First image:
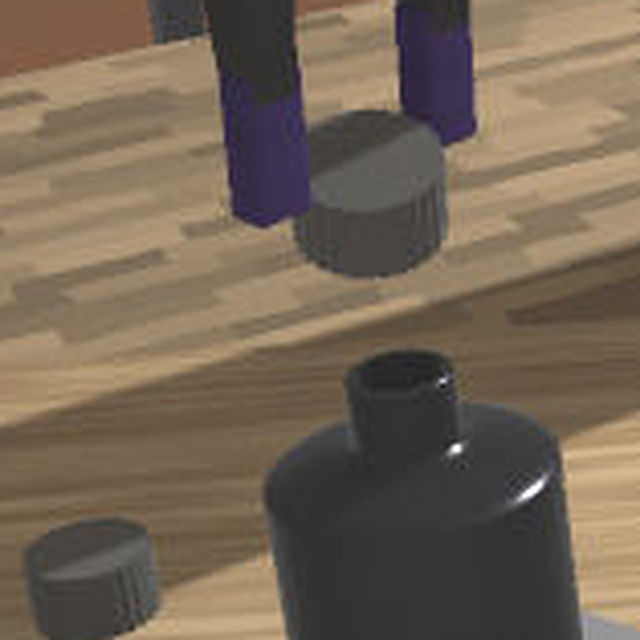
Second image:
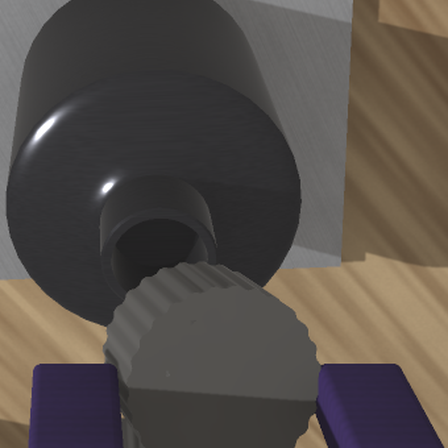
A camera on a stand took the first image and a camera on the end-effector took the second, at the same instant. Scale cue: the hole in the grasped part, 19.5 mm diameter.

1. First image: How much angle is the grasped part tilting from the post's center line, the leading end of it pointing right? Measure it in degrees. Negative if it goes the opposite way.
-3

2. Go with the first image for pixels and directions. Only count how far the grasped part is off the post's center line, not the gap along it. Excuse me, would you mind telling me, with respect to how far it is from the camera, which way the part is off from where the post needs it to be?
Too near the camera

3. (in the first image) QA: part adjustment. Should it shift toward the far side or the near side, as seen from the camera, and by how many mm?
Far side, 3 mm

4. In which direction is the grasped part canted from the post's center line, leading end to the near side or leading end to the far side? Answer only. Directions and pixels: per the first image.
Far side

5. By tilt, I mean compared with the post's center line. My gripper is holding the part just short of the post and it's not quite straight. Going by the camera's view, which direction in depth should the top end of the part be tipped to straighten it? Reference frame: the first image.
Away from the camera

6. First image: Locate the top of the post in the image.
(398, 371)

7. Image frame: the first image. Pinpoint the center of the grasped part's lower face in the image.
(371, 227)

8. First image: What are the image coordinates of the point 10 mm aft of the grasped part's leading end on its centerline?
(367, 179)

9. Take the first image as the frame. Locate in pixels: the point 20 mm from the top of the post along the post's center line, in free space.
(382, 259)

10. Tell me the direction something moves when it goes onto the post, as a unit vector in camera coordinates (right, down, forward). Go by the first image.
[0.06, 0.92, 0.39]

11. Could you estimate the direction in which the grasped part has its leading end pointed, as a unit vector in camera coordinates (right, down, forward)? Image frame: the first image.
[-0.06, 0.73, 0.68]

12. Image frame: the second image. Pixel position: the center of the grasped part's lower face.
(192, 352)

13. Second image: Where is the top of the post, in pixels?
(159, 261)

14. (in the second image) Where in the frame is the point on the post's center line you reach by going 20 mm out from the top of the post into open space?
(168, 333)

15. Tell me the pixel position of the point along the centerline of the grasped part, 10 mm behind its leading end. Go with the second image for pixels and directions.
(215, 375)

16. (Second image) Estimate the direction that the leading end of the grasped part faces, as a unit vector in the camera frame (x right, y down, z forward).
[-0.18, -0.10, 0.98]

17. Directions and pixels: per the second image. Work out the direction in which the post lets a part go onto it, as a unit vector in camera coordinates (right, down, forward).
[0.01, -0.40, 0.92]

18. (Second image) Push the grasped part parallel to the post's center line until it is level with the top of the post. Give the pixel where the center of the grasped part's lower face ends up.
(177, 251)

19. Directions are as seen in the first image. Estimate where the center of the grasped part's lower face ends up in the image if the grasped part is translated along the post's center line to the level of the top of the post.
(393, 380)

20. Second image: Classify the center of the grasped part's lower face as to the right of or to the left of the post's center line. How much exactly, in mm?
3 mm right
